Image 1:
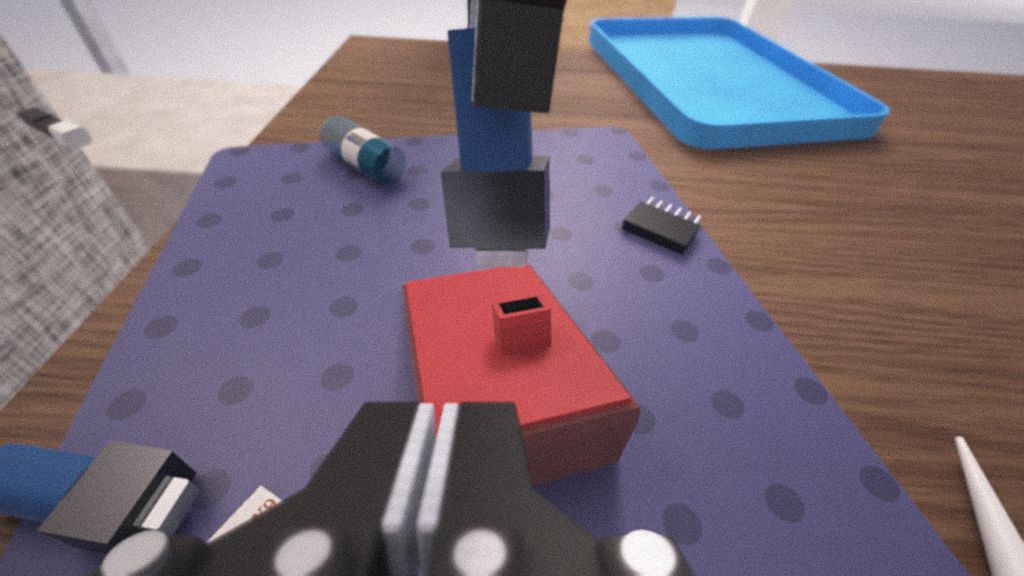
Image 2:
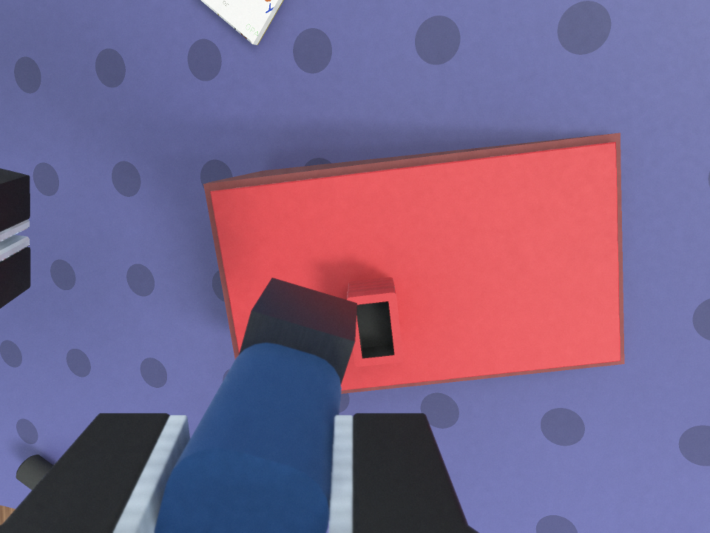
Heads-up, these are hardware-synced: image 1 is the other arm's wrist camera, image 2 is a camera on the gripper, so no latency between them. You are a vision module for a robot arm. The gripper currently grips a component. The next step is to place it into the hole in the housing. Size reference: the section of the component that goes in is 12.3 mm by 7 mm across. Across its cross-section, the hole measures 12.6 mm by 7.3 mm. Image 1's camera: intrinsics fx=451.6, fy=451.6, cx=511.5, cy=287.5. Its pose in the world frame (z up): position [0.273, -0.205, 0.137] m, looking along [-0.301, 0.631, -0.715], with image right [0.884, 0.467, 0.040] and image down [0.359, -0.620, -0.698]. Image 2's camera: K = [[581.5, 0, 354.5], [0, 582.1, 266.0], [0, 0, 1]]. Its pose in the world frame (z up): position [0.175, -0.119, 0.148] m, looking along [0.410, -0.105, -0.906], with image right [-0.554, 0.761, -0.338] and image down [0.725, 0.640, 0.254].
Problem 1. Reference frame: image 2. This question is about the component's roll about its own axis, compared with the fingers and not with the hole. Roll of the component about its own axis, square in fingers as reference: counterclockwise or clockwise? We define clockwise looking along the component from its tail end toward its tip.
Clockwise
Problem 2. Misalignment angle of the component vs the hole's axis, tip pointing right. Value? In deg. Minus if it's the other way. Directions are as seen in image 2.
0.0
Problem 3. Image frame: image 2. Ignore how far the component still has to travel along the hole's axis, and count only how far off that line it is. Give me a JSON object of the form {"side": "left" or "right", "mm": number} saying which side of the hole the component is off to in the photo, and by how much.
{"side": "left", "mm": 14.6}
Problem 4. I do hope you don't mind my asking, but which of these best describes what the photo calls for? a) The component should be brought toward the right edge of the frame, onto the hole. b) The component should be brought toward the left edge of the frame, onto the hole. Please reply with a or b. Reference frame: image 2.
a
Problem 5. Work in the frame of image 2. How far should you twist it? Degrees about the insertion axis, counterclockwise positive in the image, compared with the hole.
+24.1
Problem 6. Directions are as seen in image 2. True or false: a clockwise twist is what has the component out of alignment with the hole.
True
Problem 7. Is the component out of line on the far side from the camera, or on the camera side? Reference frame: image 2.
On the camera side, 4.3 mm.
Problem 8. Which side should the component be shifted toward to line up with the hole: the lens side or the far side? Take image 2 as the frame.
the far side
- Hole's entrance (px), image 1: (520, 305)
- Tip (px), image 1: (503, 261)
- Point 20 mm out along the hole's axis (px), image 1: (518, 244)
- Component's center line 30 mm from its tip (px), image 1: (495, 139)
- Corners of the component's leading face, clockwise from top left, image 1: (483, 255), (527, 256), (524, 267), (478, 266)
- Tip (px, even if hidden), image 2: (300, 338)
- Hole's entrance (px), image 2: (375, 330)
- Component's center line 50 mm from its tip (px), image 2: (244, 517)
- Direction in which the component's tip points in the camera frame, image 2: [0.02, -0.23, 0.97]
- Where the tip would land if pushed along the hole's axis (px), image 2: (311, 303)
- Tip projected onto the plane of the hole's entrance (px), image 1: (508, 332)
